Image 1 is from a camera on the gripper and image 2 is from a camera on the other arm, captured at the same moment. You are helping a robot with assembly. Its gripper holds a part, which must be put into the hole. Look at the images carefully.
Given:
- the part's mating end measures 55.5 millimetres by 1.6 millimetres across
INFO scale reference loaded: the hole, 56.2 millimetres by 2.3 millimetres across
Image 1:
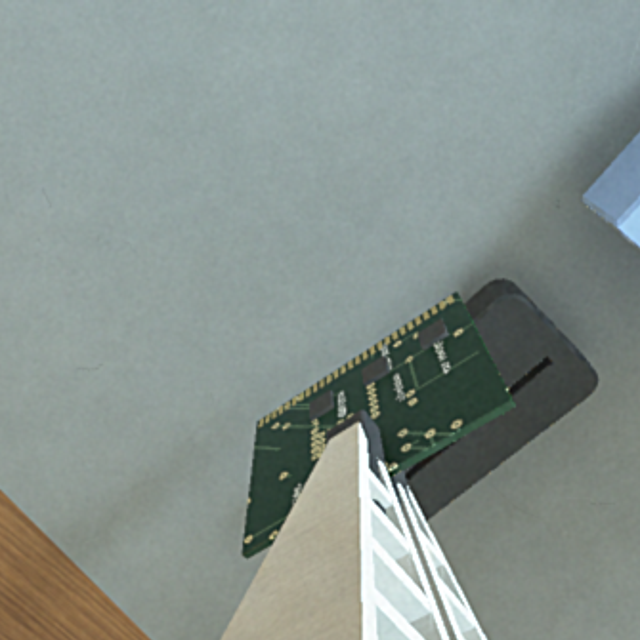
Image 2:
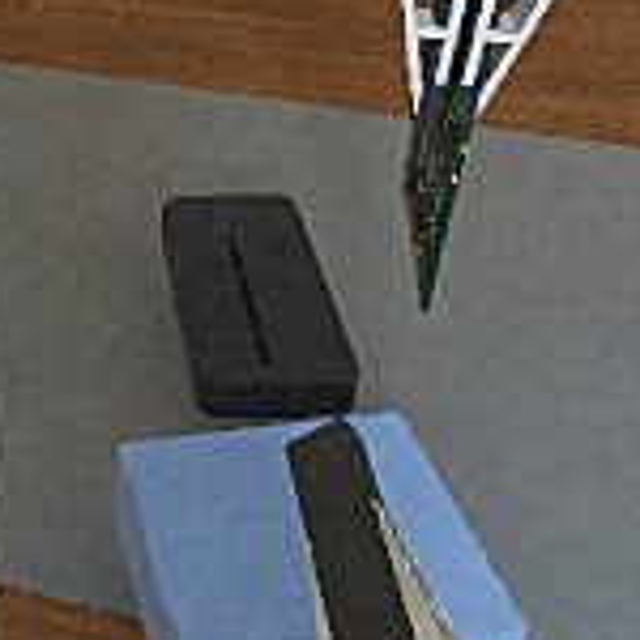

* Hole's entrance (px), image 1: [464, 430]
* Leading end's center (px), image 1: [352, 362]
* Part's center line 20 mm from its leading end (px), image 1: [358, 405]
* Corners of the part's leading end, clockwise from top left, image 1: [259, 419], [453, 292], [456, 298], [263, 424]
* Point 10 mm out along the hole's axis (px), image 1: [471, 450]
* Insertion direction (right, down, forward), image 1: [0.00, -0.56, 0.83]
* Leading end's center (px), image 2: [413, 245]
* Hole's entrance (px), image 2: [247, 295]
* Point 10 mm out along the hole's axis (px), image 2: [251, 264]
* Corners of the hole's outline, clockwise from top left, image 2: [225, 234], [233, 234], [272, 365], [262, 365]
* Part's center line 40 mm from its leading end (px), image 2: [444, 107]
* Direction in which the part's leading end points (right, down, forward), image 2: [0.00, 0.81, 0.58]
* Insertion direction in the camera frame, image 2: [0.00, 0.81, 0.58]
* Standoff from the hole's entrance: 13.9 mm
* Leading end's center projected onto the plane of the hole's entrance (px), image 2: [403, 288]
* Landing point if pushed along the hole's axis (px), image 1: [349, 337]
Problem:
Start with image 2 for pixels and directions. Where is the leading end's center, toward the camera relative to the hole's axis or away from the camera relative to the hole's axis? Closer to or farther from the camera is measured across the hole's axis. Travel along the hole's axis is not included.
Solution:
Away
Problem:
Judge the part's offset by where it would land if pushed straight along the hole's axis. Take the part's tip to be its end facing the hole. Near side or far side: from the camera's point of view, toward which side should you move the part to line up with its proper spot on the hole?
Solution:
Near side
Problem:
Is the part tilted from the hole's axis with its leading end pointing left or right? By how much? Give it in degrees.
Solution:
Right, 0.1°
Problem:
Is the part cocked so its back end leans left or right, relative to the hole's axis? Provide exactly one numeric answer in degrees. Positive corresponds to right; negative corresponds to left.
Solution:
-0.1
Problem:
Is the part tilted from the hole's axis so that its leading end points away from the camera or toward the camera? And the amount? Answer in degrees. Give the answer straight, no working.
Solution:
Toward, 0.1°
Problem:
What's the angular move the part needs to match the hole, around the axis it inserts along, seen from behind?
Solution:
11.2 degrees counterclockwise
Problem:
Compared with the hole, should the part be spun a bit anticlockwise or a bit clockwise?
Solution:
anticlockwise
